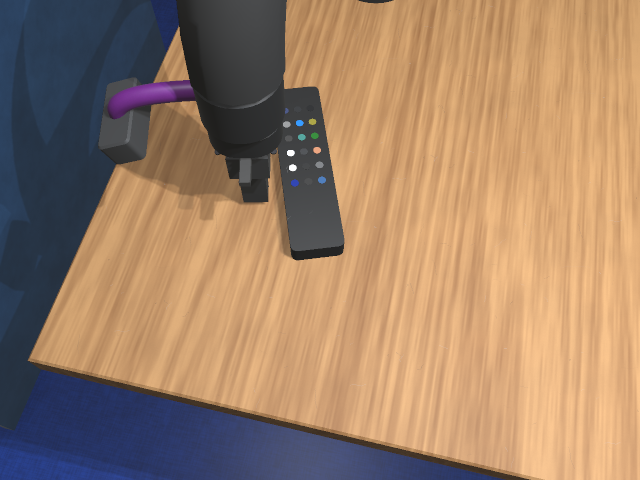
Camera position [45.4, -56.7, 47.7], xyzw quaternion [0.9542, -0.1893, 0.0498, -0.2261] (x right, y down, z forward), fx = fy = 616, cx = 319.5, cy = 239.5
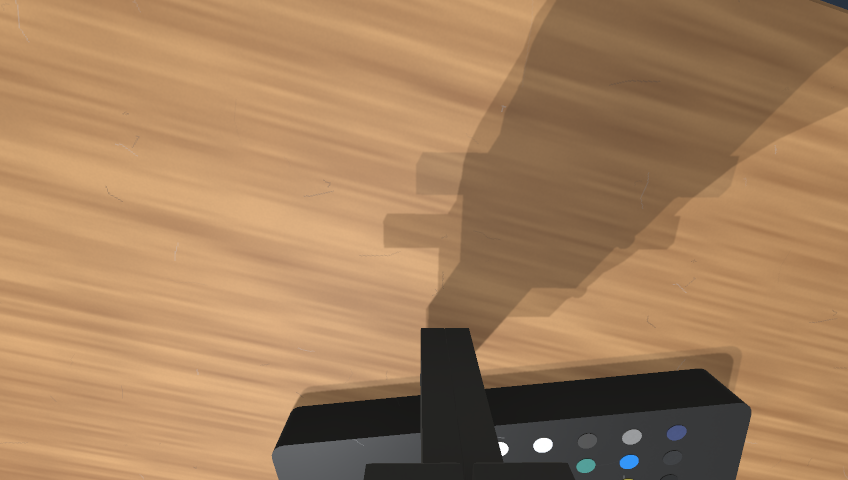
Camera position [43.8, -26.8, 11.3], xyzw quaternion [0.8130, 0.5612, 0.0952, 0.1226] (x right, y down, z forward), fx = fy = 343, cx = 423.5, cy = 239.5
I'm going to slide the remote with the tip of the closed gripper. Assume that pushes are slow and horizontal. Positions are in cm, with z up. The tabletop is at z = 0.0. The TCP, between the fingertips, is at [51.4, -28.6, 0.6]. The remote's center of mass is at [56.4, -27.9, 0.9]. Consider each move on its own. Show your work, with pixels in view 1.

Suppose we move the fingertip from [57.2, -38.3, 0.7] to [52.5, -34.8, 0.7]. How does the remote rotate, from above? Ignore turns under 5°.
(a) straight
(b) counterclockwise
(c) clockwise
Center of mass: [305, 168]
Path: [360, 263] to [292, 247]
Looking along the push, its line passes 7.9 cm left of the center of mass.
Pushing on the left turns it clockwise.
Answer: c

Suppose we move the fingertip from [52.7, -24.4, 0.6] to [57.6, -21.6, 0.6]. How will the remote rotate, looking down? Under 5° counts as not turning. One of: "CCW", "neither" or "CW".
Center of mass: [305, 168]
Path: [254, 153] to [292, 115]
Looking along the push, its line passes 4.9 cm left of the center of mass.
Pushing on the left turns it clockwise.
Answer: CW

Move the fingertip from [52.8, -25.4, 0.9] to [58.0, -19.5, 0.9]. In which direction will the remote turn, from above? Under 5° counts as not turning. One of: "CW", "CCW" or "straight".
Center of mass: [305, 168]
Path: [258, 159] to [288, 95]
Looking along the push, its line passes 4.4 cm left of the center of mass.
Pushing on the left turns it clockwise.
Answer: CW

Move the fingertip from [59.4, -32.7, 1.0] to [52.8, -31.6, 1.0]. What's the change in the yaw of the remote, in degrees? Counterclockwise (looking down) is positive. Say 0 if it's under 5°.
Center of mass: [305, 168]
Path: [357, 199] to [283, 214]
Looking along the push, its line passes 4.3 cm left of the center of mass.
Pushing on the left turns it clockwise.
Answer: -34

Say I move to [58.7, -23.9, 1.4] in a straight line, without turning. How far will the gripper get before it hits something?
Path of the gripper's tip: [256, 194] to [311, 124]
Height above the table: 0.6 cm to 1.4 cm
After 1.9 cm, a finger hits the remote at [280, 164].
Answer: About 1.9 cm

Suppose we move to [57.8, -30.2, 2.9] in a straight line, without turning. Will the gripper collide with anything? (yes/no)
Path of the gripper's tip: [256, 194] to [330, 172]
Height above the table: 0.6 cm to 2.9 cm
After 1.3 cm, a finger hits the remote at [282, 177].
Answer: yes
